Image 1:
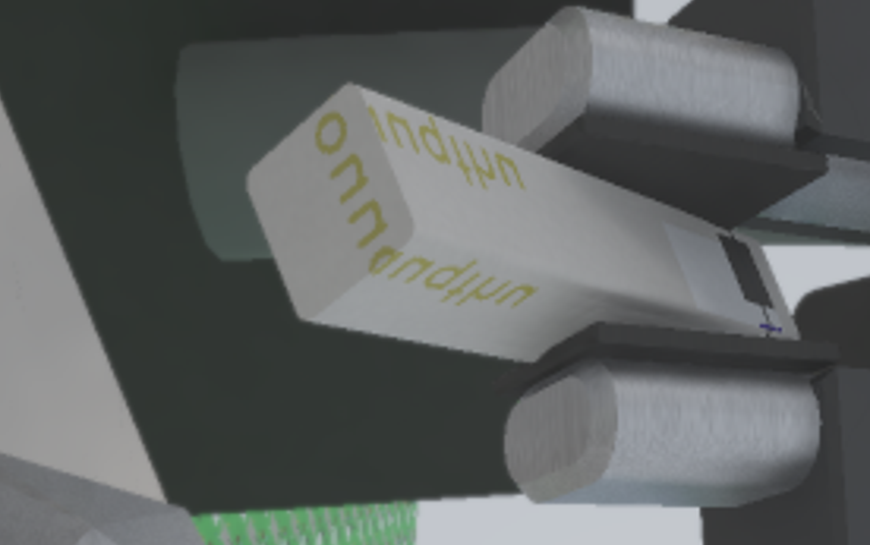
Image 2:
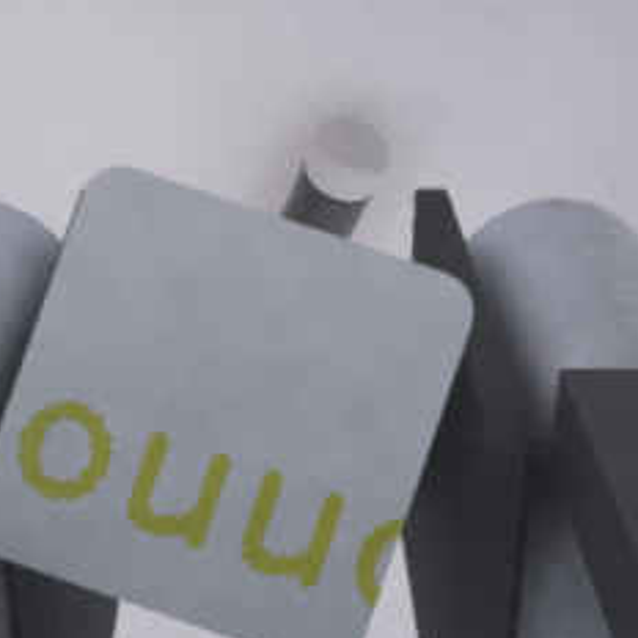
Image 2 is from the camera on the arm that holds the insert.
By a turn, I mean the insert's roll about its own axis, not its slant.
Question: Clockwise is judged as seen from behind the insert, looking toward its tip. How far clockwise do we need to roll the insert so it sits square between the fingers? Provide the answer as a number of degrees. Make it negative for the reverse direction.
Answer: -19

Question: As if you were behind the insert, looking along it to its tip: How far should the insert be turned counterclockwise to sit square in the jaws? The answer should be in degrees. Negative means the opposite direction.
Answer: 19
